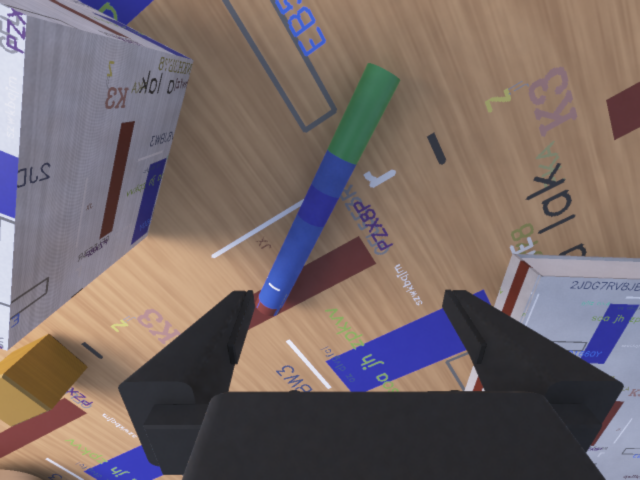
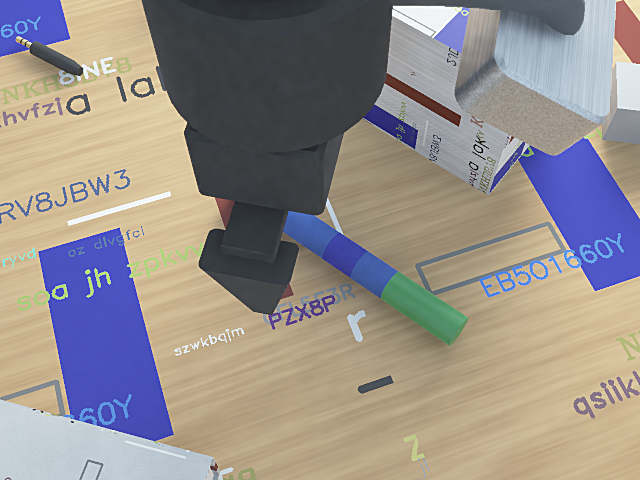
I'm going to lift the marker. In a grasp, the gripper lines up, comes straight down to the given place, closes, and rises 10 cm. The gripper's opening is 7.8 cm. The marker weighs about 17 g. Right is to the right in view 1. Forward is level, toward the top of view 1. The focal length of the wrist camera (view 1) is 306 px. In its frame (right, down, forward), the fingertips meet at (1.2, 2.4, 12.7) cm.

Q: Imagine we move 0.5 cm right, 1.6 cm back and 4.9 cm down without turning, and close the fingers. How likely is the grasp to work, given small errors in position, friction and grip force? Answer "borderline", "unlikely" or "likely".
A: unlikely

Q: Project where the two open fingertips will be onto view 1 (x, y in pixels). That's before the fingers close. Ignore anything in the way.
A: (282, 270) and (416, 270)

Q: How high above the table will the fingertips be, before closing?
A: 0.7 cm
